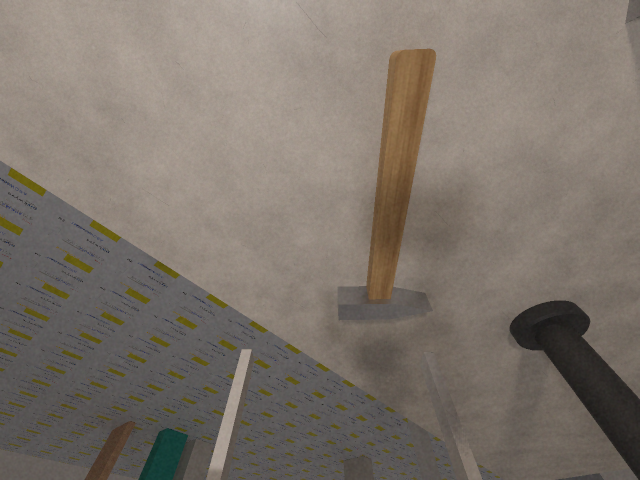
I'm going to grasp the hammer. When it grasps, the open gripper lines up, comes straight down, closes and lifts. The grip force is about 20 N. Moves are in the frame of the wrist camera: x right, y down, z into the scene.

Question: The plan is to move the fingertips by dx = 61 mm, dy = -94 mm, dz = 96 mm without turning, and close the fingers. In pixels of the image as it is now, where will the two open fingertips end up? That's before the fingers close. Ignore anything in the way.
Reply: (354, 192) and (448, 194)

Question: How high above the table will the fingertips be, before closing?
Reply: 32 mm

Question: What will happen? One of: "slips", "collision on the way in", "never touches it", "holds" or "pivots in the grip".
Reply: never touches it
